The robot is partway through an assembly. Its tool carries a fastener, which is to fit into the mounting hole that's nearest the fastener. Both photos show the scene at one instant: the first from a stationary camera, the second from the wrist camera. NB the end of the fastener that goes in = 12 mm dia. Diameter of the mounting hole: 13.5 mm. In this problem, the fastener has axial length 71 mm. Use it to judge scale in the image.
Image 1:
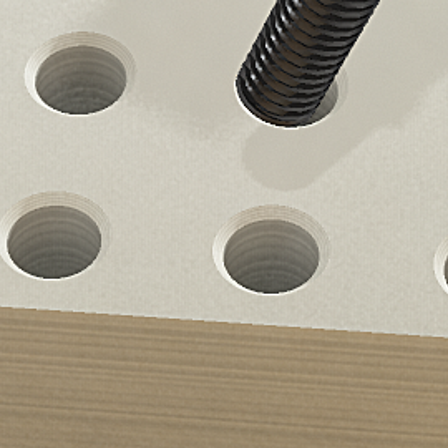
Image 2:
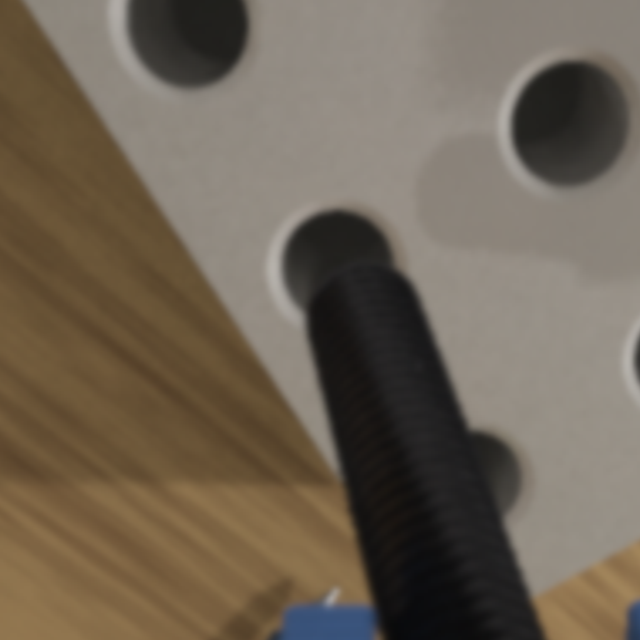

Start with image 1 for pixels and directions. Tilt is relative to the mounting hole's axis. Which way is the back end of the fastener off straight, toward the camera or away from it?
Toward the camera, by 2.7°.

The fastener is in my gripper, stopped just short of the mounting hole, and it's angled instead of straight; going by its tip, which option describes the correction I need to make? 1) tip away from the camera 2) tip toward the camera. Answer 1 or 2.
2

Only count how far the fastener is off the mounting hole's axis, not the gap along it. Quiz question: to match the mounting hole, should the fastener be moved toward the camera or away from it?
Toward it

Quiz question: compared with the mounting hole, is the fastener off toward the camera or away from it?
Away from it

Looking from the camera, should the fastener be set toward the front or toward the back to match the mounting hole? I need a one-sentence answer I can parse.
It should be set toward the front.

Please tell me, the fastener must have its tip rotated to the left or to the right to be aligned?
To the right.
